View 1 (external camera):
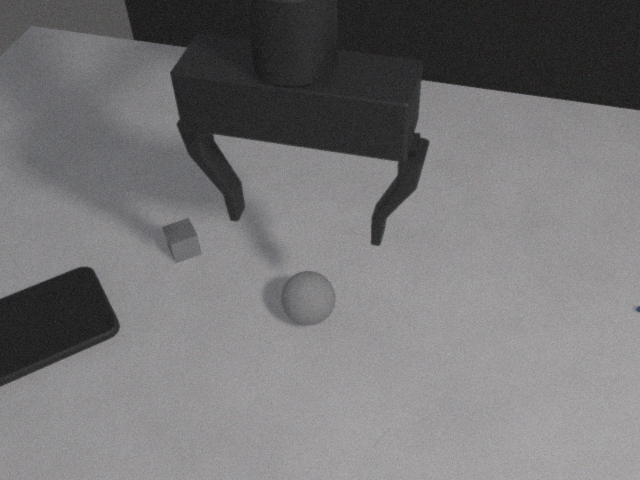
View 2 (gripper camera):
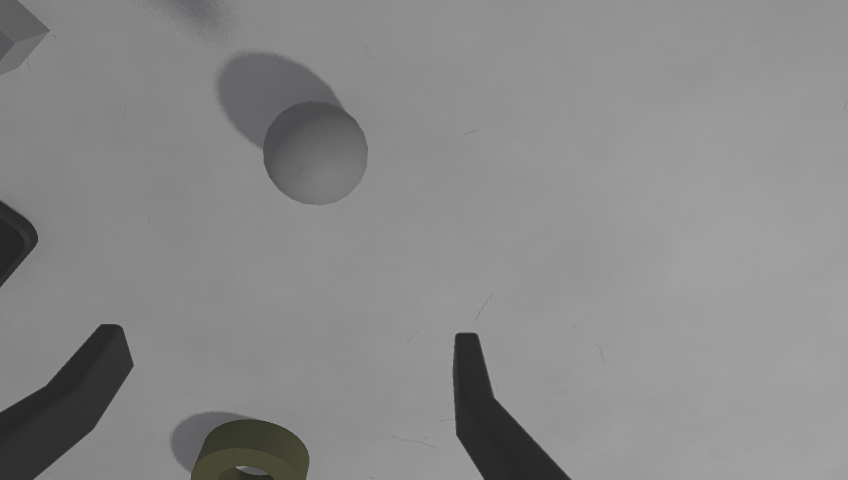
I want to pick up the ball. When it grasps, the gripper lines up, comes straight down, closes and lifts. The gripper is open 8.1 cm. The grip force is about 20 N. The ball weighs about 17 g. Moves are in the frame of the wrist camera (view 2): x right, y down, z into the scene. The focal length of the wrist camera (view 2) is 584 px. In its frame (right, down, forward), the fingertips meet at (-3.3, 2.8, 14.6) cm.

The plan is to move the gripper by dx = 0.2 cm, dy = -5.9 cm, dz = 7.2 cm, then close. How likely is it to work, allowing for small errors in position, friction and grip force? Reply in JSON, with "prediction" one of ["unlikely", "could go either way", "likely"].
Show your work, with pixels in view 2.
Open fingertips: (231, 153) and (448, 159)
Their height above the table: 1.7 cm
Way in: clear.
The fingers overlap it by 2.1 cm from their tips.
Width at the pads: 3.7 cm
Once gripped, the pads press on it head-on.
Weight: about 17 g
Center of mass: (316, 153), 0.2 cm horizontally from the middle of where it's gripped
The pads can hold that.
Answer: {"prediction": "likely"}
